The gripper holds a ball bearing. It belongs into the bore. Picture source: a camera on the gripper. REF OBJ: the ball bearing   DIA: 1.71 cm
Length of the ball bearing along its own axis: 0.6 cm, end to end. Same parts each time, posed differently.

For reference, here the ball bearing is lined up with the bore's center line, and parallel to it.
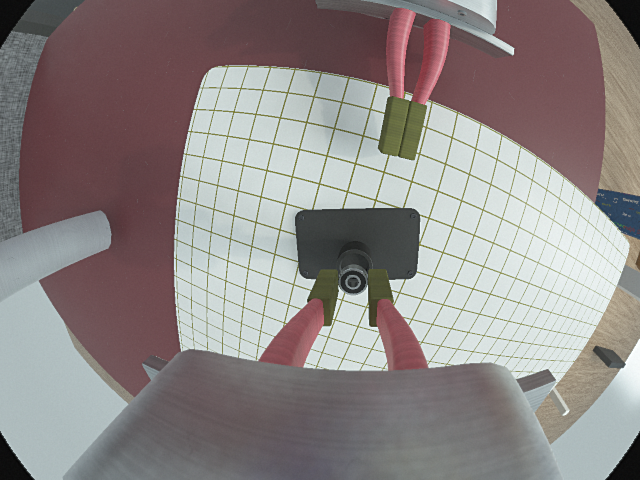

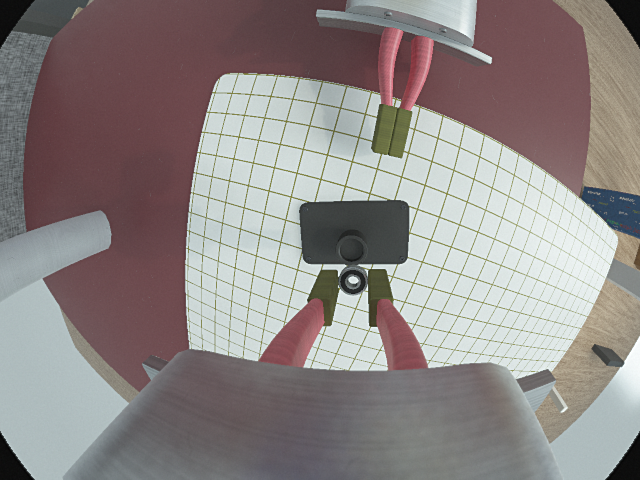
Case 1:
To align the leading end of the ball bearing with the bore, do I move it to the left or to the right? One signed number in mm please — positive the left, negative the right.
3.5
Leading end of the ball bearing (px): [353, 278]

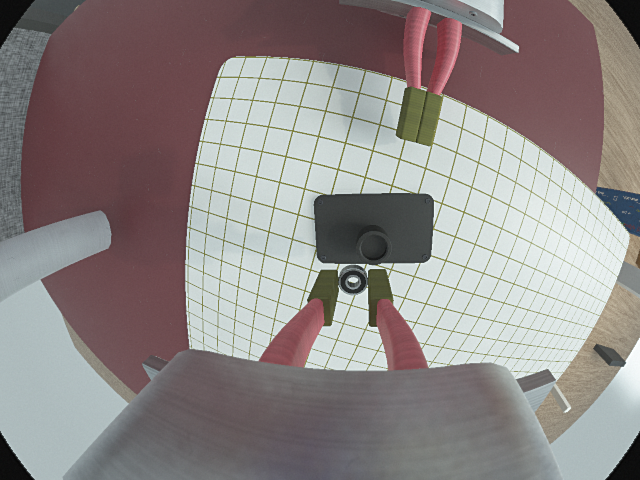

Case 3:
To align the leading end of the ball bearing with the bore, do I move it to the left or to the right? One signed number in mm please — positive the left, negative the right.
-13.7

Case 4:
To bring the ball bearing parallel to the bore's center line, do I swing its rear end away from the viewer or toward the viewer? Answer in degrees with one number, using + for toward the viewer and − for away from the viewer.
0
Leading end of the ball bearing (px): [353, 277]

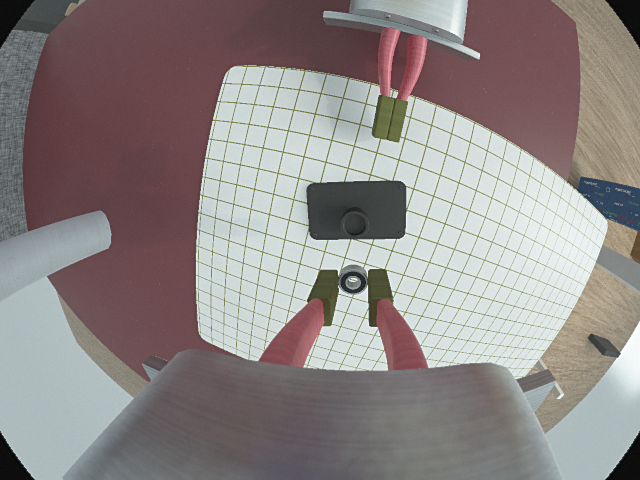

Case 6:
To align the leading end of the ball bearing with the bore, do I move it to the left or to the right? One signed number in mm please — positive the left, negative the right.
1.2
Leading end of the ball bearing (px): [353, 277]

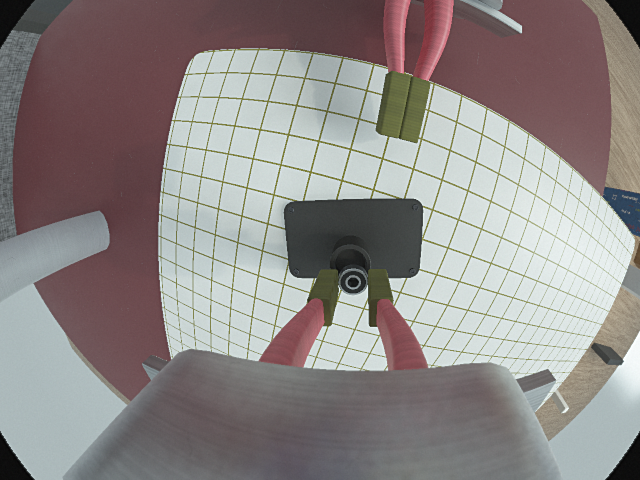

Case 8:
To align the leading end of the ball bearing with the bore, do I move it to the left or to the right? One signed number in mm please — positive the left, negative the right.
2.3

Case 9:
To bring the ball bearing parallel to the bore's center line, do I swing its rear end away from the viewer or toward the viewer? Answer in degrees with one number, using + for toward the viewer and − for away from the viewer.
1
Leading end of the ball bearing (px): [353, 277]
